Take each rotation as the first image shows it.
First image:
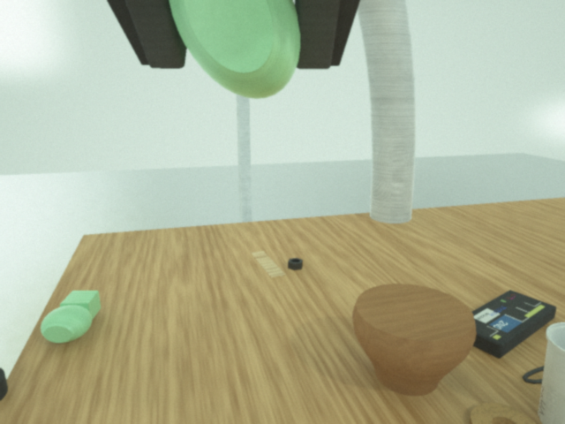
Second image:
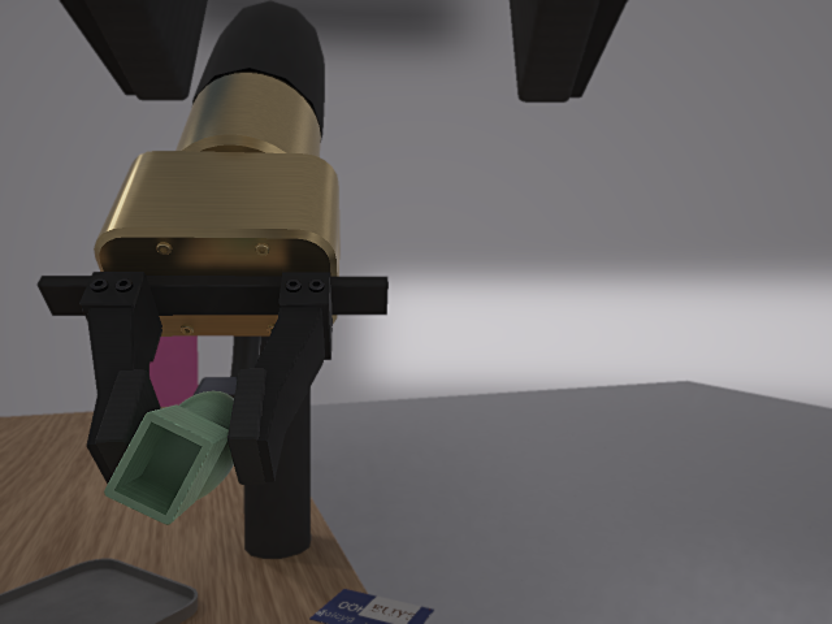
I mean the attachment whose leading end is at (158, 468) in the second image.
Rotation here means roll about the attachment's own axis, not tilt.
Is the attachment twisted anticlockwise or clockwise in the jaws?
anticlockwise
